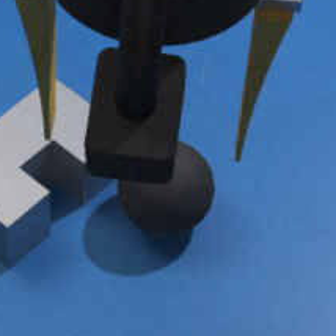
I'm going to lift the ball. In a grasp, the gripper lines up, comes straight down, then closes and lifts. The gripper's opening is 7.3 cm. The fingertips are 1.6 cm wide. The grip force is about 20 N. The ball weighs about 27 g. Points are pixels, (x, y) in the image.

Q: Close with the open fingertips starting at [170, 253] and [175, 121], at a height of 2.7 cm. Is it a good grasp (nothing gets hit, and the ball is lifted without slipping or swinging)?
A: Yes
